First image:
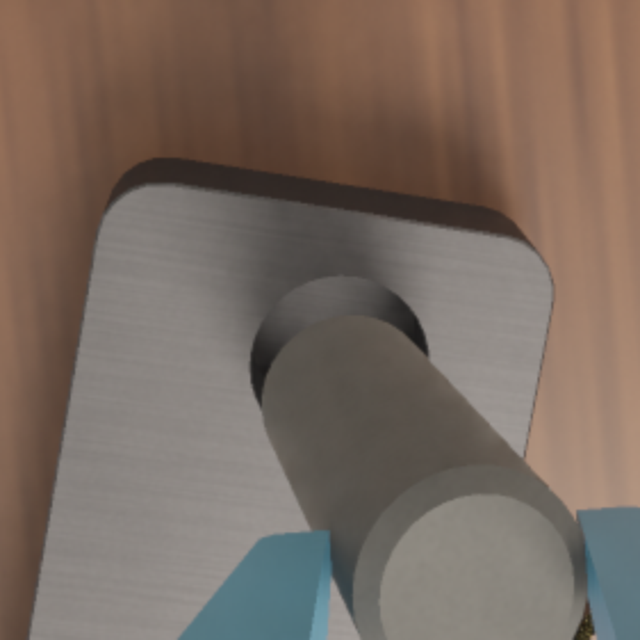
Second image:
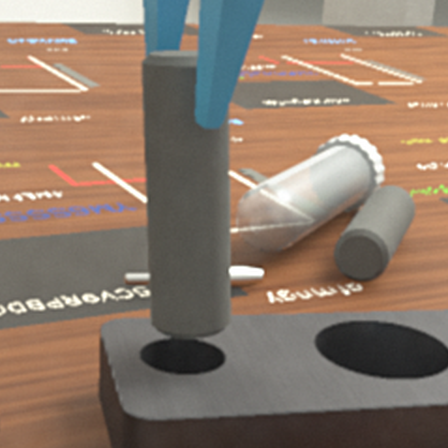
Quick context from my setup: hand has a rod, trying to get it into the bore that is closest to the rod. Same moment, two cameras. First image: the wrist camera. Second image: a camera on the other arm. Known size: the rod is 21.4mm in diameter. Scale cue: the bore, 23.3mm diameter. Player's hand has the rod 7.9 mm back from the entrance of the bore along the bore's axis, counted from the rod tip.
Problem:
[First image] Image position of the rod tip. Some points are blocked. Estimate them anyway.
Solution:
(345, 396)

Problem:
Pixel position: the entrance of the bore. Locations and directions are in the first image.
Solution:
(340, 364)

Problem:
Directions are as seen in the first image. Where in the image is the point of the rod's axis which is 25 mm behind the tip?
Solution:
(381, 450)

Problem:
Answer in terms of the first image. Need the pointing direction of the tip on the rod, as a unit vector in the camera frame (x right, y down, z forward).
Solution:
[-0.24, -0.04, 0.97]

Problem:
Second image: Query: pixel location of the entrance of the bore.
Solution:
(182, 355)

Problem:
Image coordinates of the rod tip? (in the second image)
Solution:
(191, 327)

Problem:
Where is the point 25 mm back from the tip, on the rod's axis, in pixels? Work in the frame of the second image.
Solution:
(189, 236)

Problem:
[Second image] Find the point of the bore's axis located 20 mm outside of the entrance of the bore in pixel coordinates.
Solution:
(187, 286)

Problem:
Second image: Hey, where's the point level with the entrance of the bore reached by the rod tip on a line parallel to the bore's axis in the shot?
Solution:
(189, 354)

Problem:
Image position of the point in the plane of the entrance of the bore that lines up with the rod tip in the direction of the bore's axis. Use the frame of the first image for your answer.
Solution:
(341, 379)

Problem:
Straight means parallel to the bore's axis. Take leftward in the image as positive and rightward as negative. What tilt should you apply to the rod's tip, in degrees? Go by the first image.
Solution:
-6°

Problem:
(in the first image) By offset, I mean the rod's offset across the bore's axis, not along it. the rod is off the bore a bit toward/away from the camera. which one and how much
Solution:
away, 1.9 mm

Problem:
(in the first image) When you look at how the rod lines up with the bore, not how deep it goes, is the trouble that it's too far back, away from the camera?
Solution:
Yes

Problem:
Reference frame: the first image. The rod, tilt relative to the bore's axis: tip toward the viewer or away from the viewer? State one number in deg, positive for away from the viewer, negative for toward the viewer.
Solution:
1
